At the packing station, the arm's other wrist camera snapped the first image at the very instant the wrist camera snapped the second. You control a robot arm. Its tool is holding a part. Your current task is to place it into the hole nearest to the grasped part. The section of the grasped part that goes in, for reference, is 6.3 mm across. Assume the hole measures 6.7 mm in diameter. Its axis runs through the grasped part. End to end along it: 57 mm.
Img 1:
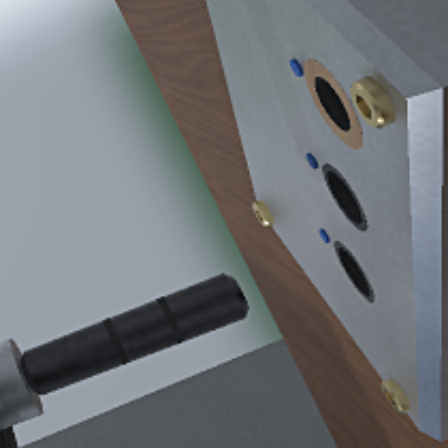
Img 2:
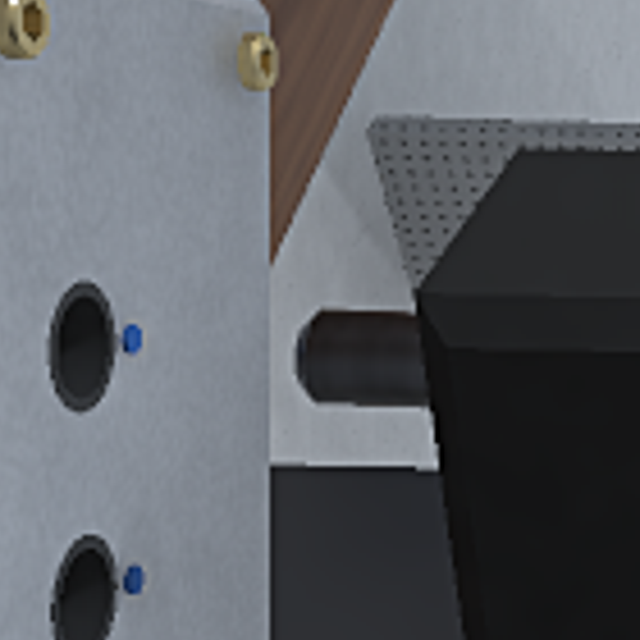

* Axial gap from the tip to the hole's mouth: 13.0 mm

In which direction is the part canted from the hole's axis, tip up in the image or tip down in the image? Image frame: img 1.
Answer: Down

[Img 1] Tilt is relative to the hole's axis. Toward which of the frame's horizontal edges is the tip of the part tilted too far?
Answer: Toward the bottom edge
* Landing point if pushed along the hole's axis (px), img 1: [339, 250]
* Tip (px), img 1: [240, 292]
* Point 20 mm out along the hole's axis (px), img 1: [201, 336]
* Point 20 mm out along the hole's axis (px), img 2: [398, 354]
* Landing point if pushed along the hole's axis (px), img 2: [106, 351]
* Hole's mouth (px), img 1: [354, 271]
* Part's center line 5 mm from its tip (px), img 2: [384, 358]

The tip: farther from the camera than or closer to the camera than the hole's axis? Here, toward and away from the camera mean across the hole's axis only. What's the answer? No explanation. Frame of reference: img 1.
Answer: Farther
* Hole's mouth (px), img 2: [82, 347]
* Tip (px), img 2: [306, 356]
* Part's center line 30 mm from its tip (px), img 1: [26, 375]
